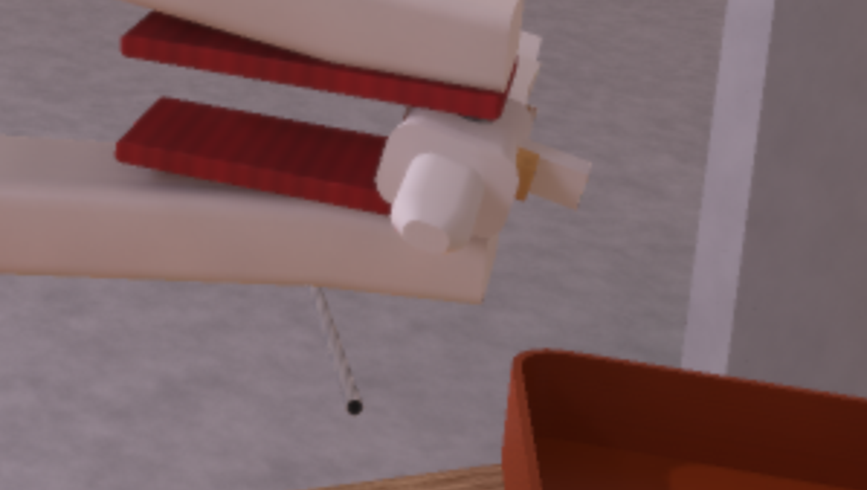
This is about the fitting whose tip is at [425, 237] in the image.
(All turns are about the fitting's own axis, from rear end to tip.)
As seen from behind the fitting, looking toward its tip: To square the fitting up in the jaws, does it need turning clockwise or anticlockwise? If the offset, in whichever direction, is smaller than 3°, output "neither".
Clockwise

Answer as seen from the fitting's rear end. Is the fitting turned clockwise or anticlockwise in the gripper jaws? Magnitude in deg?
12° anticlockwise

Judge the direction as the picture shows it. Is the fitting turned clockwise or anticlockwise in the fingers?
Clockwise
